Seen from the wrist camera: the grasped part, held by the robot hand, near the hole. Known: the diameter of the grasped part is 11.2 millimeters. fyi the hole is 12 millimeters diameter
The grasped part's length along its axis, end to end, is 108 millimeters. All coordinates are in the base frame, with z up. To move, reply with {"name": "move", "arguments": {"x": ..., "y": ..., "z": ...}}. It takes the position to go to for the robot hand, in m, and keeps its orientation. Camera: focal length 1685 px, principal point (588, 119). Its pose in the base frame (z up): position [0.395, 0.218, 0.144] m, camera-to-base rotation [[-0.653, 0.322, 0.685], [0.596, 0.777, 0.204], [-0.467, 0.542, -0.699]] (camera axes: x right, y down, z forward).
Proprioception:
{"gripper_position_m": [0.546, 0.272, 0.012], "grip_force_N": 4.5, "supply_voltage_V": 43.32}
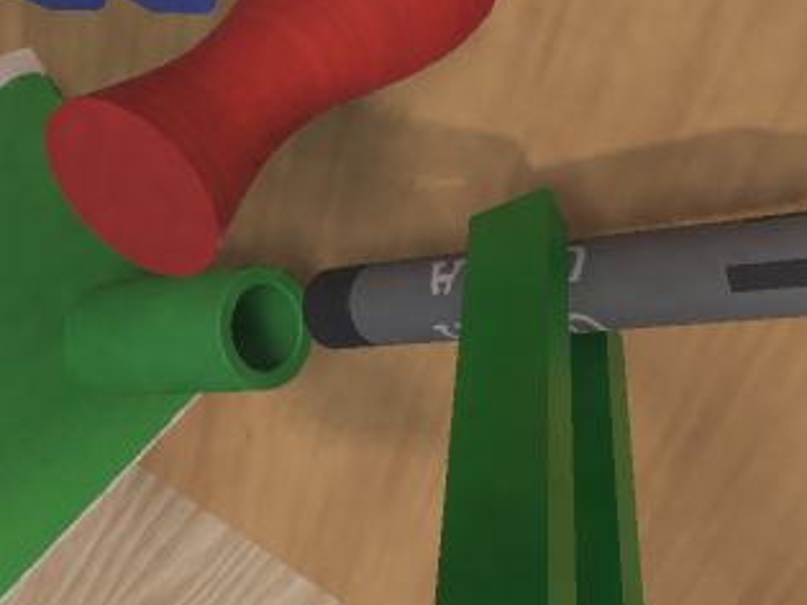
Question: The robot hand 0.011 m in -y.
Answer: {"name": "move", "arguments": {"x": 0.546, "y": 0.261, "z": 0.012}}
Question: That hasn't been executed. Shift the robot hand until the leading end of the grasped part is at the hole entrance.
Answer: {"name": "move", "arguments": {"x": 0.554, "y": 0.269, "z": 0.016}}
